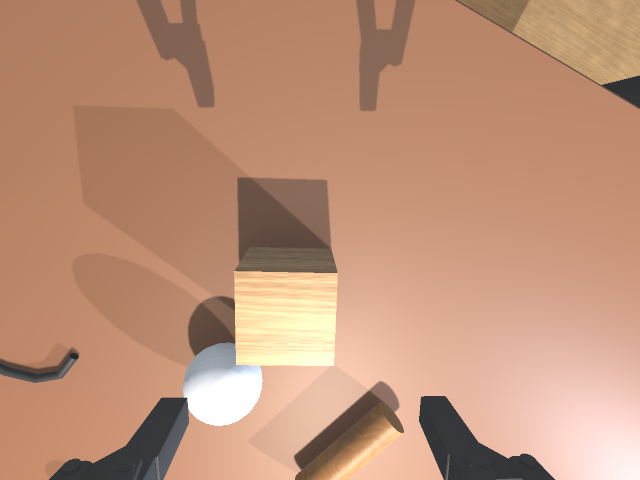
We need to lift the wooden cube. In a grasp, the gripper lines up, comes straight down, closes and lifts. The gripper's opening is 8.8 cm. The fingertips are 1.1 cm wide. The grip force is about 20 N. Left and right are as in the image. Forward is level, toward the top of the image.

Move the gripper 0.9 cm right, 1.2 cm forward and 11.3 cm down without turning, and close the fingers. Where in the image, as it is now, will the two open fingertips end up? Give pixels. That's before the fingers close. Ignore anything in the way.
(253, 281) and (383, 282)

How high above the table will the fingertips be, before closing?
3.6 cm

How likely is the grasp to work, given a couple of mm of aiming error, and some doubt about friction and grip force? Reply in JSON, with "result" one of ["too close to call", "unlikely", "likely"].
{"result": "unlikely"}
